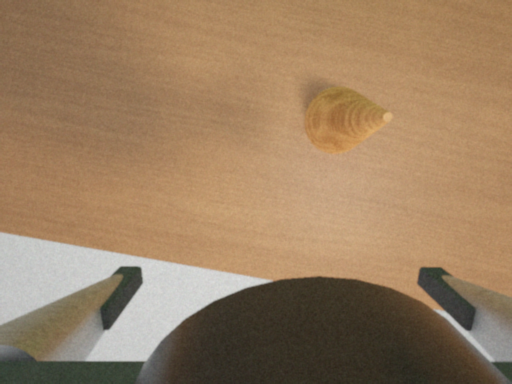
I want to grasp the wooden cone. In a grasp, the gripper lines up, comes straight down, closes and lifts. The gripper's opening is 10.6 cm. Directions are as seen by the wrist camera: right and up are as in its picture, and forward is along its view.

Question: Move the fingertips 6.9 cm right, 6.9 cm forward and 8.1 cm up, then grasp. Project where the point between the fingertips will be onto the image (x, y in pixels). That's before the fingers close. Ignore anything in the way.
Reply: (376, 117)

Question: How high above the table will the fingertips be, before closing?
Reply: 8.0 cm

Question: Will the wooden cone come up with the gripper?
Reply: Yes

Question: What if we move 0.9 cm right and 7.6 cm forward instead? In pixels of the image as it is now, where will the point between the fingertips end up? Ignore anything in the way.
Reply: (283, 239)

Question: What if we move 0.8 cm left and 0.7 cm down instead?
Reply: (259, 293)

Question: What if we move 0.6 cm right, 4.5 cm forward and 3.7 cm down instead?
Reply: (283, 315)

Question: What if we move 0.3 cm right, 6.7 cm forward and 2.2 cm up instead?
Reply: (275, 208)

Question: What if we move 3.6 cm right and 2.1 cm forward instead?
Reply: (353, 261)

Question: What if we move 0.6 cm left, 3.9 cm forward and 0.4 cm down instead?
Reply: (261, 260)

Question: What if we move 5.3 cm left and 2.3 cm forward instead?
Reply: (164, 260)

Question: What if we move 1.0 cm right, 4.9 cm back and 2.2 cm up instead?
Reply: (353, 243)
